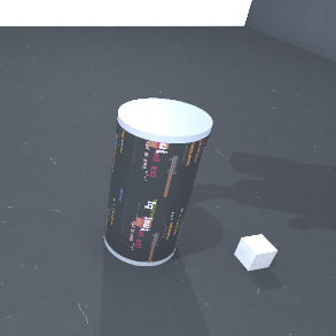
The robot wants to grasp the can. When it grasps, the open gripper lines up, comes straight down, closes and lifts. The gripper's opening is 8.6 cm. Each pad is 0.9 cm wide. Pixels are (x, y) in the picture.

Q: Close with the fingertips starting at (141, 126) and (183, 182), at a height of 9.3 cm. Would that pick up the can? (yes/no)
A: yes
